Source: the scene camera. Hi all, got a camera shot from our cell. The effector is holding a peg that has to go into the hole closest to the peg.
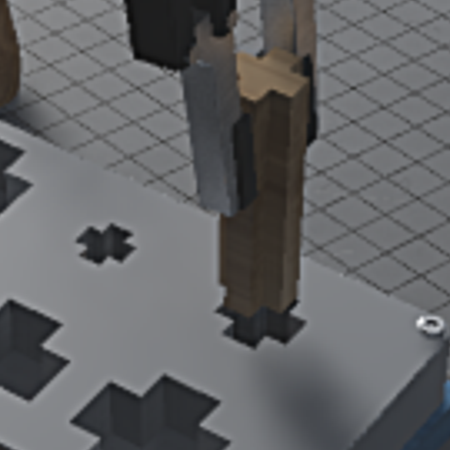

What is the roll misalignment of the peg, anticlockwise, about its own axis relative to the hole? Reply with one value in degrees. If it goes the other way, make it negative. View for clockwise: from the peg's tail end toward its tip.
0
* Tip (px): (257, 290)
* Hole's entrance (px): (260, 316)
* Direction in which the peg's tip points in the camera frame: [0.08, 0.65, 0.75]
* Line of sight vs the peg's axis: 46°
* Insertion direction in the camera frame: [0.09, 0.65, 0.75]
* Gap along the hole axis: 9 mm
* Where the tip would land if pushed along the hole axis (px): (257, 315)
